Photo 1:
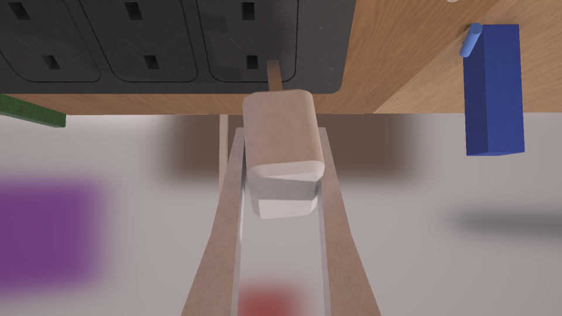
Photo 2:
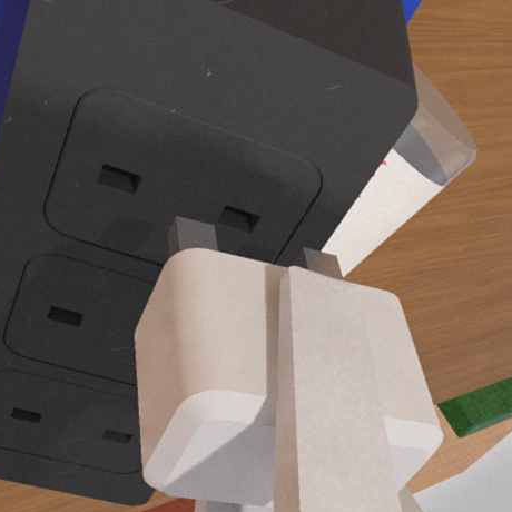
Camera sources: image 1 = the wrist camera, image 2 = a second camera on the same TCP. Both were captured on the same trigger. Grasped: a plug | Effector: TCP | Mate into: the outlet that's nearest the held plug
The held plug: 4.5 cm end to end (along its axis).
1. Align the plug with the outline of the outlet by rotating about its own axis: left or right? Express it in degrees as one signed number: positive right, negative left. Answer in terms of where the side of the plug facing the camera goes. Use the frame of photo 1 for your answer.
0
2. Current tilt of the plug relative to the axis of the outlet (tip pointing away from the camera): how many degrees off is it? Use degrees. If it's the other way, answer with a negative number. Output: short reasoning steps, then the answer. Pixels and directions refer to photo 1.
If it were straight, the plug would be seen about 43° from end-on
It's seen about 50° from end-on
Its back end leans 50 - 43 = 7° farther from the camera, so its tip points closer to the camera
Answer: -7
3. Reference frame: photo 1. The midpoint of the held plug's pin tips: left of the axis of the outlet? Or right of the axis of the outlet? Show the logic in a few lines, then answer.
Tip at (273, 86), outlet at (250, 38)
Gap along the axis ≈ 14.0 mm
Pushed straight in, it lands at (273, 61)
Its miss has a component of 24.5 px right
Scale that way ≈ 2.65 px/mm
Offset = 24.5 / 2.65 = 9.2 mm
Answer: right
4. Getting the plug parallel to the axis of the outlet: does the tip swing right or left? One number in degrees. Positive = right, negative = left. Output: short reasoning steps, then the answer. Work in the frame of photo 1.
Tip at (273, 86)
30 mm back along its center line: (281, 157)
If it were straight, that would be at (271, 151)
The difference has a component of 10.0 px right
At about 3.08 px/mm, that's 10.0 / 3.08 = 3.2 mm
Its back end leans asin(3.2 / 30) = 6° that way, so its tip points left
Answer: 6
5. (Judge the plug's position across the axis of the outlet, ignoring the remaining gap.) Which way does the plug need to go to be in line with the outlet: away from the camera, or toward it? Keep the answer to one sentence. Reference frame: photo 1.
It needs to go toward the camera.
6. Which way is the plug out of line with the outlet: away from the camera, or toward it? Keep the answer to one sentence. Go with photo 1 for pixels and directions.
It is out of line away from the camera.
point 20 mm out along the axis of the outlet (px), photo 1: (247, 75)
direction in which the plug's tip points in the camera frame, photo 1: [-0.10, -0.87, 0.49]
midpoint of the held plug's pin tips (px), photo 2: (254, 243)
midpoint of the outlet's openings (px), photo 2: (180, 199)
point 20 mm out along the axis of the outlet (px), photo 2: (172, 284)
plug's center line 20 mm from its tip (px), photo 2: (271, 333)
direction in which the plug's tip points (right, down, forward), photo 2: [-0.15, -0.77, 0.62]
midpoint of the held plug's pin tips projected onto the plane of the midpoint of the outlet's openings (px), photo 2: (255, 185)
